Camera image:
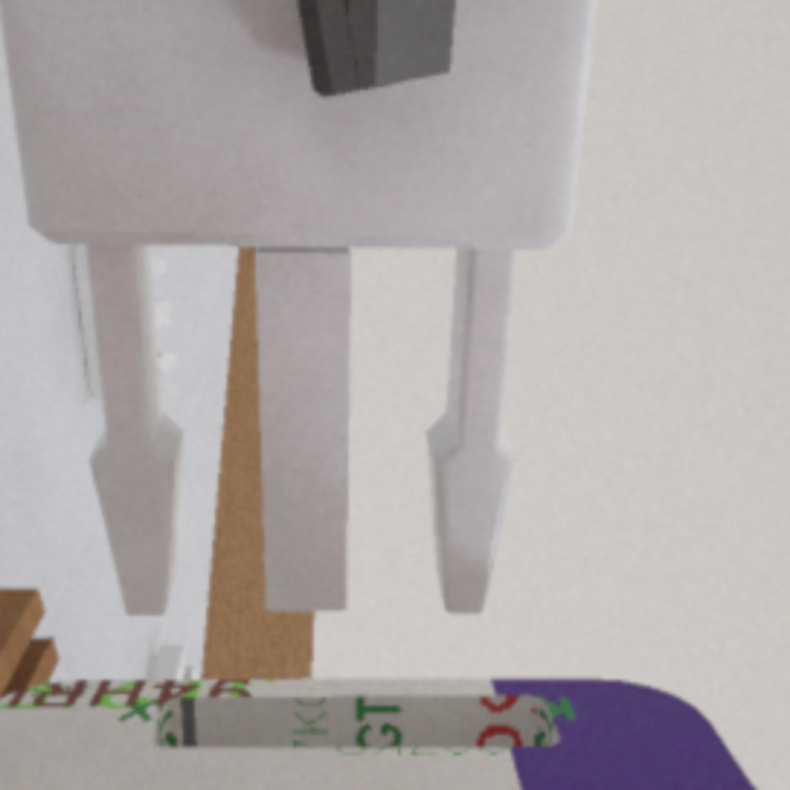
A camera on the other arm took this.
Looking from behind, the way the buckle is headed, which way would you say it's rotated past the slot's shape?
Counterclockwise.
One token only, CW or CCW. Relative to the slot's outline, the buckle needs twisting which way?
CW
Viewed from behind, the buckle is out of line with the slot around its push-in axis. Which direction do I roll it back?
Clockwise
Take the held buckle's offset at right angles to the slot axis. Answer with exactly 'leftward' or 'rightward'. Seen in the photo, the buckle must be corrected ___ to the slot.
rightward
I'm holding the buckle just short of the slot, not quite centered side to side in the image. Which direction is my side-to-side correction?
Rightward.
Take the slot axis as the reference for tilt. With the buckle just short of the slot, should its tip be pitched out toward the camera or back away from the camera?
Out toward the camera
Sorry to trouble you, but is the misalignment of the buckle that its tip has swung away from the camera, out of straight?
Yes
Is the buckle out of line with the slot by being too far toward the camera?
No
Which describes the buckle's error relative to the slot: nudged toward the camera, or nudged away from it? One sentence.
It's nudged away from the camera.
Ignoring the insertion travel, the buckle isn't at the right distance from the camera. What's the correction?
Bring it closer to the camera.
